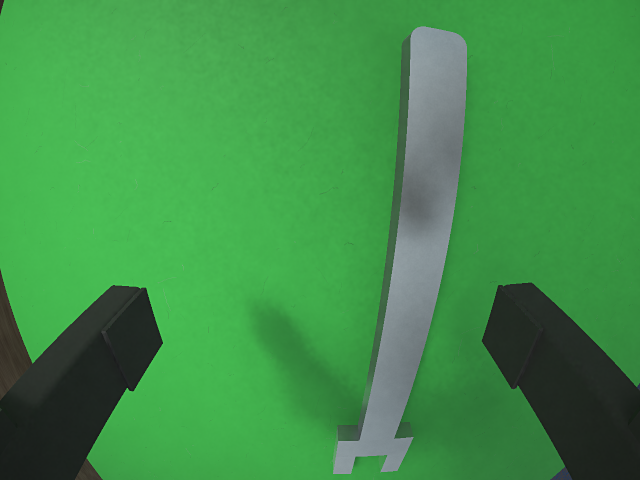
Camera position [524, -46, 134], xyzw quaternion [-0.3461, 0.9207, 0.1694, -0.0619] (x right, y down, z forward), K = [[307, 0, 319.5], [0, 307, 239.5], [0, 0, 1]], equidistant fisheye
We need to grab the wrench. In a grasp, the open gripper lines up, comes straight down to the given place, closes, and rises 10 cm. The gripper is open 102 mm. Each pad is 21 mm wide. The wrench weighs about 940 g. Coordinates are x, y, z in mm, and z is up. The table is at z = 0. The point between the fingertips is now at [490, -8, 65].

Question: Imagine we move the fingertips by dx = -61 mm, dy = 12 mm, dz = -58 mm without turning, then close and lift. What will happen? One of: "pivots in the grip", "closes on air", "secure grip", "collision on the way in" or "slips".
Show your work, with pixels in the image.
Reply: Open fingertips: [296, 333] and [478, 324]
Their height above the table: 7 mm
Way in: clear.
The fingers overlap it by 7 mm from their tips.
Width at the pads: 24 mm
Once gripped, the pads press on it head-on.
Weight: about 940 g
Center of mass: [395, 355], 17 mm horizontally from the middle of where it's gripped
The pads can hold that.
Answer: secure grip
